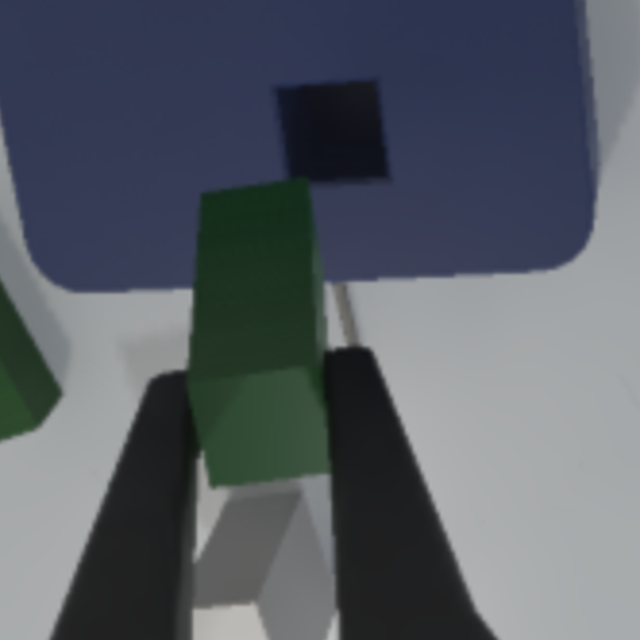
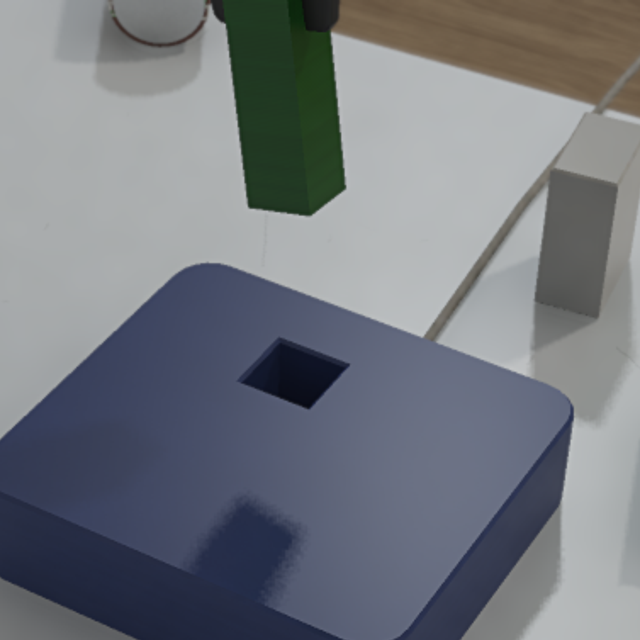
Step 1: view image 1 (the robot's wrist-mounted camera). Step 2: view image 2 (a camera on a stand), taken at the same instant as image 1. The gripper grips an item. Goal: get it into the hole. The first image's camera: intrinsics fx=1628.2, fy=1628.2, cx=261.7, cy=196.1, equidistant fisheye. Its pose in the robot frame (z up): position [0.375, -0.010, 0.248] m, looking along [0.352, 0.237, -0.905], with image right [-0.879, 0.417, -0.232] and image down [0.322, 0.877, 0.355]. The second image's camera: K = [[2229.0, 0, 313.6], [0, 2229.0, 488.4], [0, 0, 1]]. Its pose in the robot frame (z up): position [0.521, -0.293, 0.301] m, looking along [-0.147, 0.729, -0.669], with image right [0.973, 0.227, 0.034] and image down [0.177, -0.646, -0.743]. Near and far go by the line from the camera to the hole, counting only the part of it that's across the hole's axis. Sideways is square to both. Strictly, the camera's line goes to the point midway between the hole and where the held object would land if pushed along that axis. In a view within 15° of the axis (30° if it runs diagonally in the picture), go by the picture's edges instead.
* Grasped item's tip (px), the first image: (262, 232)
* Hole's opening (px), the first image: (331, 133)
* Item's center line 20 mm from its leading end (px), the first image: (262, 312)
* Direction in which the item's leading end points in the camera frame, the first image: [0.00, -0.44, 0.90]
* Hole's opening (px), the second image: (293, 372)
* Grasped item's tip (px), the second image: (297, 198)
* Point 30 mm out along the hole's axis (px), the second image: (298, 249)
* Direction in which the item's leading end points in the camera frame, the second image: [0.10, 0.86, 0.50]
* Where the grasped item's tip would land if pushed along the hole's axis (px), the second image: (291, 376)
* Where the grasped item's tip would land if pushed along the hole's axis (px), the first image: (329, 125)
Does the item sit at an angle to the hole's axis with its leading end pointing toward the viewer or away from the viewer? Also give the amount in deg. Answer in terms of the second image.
12° toward
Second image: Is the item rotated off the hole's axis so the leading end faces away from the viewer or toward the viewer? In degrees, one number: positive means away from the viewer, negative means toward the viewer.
-12
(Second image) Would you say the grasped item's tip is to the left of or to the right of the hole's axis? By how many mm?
1 mm left
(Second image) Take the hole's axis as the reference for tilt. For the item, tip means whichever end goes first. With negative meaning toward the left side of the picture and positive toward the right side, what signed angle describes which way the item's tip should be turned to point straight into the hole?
-8°
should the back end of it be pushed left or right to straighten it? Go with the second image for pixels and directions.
right
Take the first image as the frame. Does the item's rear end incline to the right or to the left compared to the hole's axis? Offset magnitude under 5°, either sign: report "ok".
Right
